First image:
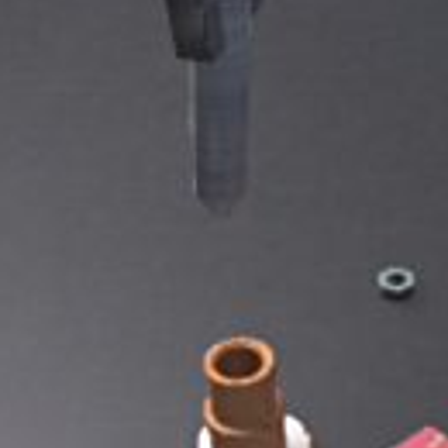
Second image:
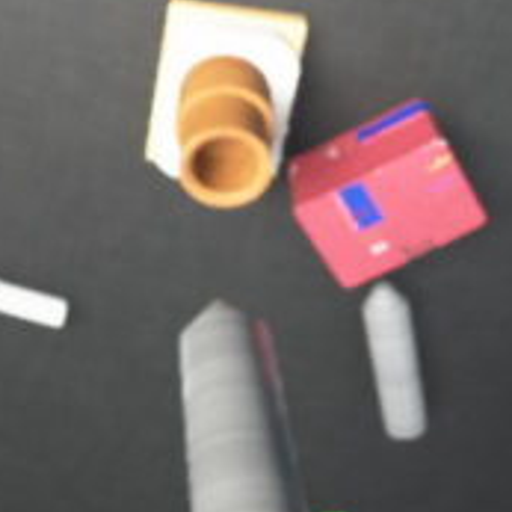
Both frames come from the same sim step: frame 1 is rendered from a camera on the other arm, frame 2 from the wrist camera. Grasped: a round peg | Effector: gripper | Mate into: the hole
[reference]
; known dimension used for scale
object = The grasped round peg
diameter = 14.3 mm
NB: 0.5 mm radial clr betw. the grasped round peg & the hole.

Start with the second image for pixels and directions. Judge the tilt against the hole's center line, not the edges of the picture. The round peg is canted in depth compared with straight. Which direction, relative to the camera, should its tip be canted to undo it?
Away from the camera
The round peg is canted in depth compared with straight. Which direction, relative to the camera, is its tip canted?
Toward the camera
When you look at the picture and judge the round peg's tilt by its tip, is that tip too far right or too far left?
The tip is too far left.
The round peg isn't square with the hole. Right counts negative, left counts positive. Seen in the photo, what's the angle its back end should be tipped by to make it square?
4°
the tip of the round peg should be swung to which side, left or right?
right
